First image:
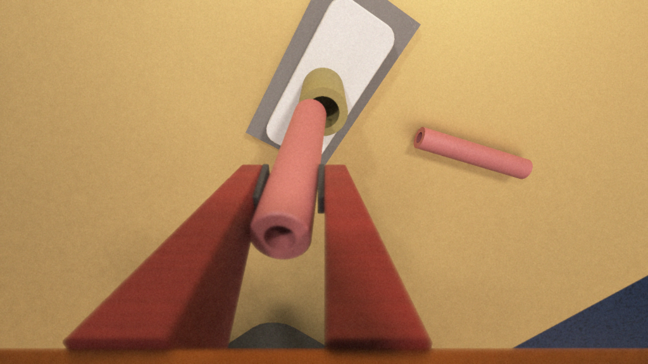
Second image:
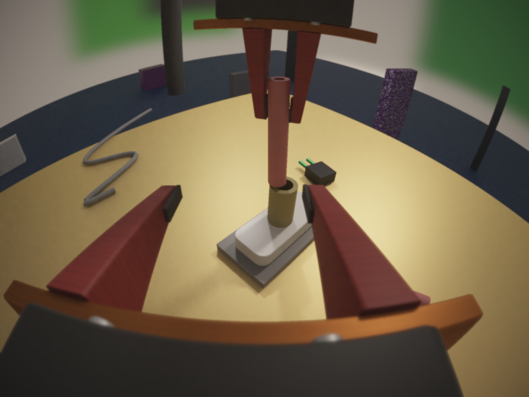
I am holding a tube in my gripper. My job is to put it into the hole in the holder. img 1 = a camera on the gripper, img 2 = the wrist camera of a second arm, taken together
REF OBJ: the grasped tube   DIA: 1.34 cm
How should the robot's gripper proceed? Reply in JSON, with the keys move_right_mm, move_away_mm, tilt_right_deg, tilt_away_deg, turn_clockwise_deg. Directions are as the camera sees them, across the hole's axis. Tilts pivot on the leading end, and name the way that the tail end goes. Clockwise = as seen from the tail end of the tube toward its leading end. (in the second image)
{"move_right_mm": 5.1, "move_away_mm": -0.3, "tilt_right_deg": 3, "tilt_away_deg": 0, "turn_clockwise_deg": 0}
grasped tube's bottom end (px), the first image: (310, 114)
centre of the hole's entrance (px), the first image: (322, 112)
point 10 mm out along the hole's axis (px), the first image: (322, 121)
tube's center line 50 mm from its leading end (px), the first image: (294, 177)
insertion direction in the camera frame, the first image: [0.00, -0.53, 0.85]
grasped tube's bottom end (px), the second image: (277, 181)
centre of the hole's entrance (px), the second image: (283, 184)
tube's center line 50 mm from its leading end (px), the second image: (278, 117)
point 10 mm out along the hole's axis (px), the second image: (285, 173)
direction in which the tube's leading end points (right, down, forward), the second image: [0.01, 0.76, 0.65]
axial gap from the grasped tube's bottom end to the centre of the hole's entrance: 1.8 mm
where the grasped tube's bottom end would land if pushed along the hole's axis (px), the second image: (276, 183)
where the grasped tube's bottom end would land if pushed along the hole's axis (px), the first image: (310, 113)
